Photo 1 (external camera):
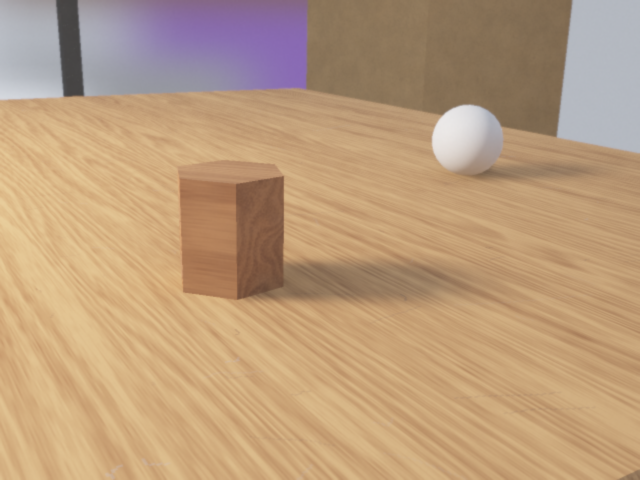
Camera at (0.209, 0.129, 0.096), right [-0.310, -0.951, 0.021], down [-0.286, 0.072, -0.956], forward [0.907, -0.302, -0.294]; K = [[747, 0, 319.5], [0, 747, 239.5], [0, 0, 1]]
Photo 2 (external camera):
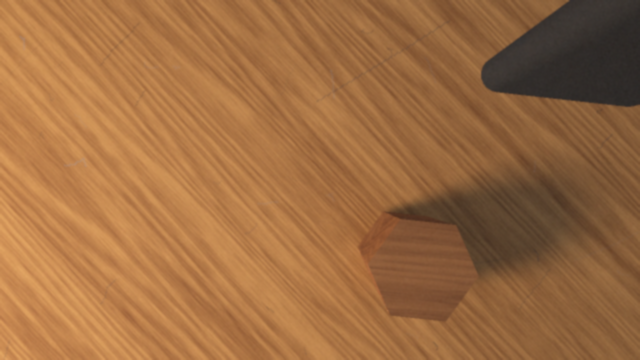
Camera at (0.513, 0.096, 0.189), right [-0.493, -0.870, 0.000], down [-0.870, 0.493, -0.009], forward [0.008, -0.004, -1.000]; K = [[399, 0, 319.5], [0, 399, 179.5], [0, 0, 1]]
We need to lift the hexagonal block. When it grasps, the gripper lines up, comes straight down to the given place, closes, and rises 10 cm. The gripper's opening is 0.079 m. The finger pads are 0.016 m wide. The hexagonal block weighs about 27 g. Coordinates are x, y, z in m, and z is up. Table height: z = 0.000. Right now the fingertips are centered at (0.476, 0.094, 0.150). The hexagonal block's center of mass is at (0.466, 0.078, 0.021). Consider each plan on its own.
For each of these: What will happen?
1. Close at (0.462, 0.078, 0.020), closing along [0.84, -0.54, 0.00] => It's held firmly, and lifts cleanly.
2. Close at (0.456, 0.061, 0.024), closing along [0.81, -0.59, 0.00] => It slips out as the fingers close.
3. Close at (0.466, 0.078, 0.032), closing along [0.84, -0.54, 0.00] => It's held firmly, and lifts cleanly.
